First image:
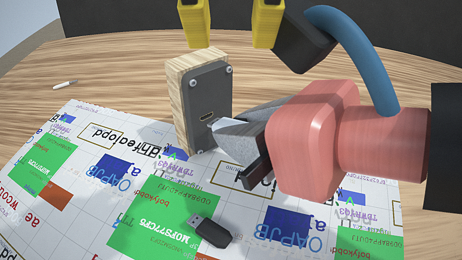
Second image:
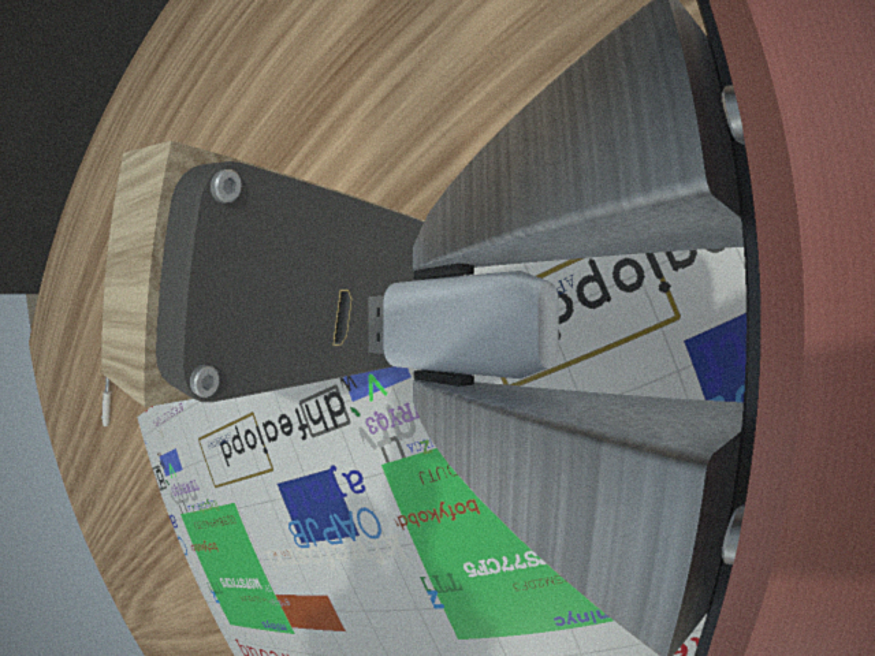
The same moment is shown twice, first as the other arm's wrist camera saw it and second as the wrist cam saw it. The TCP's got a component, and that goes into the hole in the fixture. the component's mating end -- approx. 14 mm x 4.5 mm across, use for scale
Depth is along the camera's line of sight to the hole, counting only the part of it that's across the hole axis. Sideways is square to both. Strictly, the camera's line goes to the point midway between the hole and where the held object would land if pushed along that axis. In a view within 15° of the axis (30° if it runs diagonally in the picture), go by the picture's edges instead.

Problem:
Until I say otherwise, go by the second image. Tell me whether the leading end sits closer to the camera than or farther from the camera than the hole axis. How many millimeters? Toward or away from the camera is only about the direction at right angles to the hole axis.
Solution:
Farther, 1 mm
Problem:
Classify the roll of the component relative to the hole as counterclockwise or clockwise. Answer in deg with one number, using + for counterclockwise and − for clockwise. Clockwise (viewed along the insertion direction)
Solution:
0
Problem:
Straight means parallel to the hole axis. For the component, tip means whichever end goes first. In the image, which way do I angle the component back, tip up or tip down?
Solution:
Tip up
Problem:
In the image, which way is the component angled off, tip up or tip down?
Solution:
Tip down
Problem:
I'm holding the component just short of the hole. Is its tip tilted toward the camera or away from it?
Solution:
Away from the camera.
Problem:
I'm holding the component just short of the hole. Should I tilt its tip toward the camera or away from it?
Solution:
Toward the camera.
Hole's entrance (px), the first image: (206, 116)
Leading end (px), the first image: (212, 122)
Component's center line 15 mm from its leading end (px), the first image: (223, 125)
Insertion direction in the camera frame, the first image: [-0.61, -0.54, 0.58]
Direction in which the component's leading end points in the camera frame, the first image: [-0.72, -0.20, 0.66]
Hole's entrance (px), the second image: (342, 317)
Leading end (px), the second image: (375, 324)
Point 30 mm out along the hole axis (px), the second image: (442, 341)
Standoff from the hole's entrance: 10 mm
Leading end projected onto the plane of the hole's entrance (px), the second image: (344, 317)
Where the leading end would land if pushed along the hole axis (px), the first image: (206, 117)
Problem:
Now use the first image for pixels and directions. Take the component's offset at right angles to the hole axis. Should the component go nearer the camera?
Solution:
Yes
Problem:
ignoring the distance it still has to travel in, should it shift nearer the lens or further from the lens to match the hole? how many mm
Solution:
nearer the lens, 1 mm
